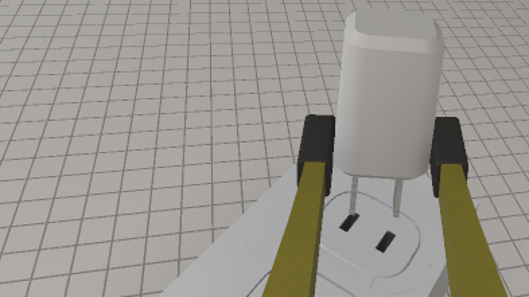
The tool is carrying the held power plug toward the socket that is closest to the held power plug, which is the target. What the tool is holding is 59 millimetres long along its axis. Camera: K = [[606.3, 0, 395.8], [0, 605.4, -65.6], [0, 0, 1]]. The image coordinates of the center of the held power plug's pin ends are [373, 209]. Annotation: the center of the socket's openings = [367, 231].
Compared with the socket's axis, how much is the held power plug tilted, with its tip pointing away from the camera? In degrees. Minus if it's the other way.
-7
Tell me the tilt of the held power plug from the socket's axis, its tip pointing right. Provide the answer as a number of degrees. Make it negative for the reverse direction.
3
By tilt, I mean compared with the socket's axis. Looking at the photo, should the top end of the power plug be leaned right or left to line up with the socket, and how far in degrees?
Right, 3°
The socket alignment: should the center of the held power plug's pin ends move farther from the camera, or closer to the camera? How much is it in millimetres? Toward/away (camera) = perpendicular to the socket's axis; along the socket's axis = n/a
Farther, 2.2 mm
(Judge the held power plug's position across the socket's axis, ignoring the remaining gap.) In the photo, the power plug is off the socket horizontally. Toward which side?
The right side
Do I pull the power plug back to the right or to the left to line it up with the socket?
left
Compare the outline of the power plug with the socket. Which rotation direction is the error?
Counterclockwise
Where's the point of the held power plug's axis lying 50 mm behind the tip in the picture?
[391, 53]
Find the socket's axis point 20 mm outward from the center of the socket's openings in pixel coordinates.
[376, 180]
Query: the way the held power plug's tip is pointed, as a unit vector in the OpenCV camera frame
[-0.11, 0.96, 0.25]
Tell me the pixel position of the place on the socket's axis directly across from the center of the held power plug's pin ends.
[372, 203]
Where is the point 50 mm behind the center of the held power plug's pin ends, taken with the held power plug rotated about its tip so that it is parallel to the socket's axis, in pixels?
[399, 66]
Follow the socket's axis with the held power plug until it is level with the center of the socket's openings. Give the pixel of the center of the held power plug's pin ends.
[368, 237]
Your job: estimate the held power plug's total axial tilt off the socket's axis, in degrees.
7°
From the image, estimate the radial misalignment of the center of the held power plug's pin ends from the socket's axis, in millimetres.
2.4 mm
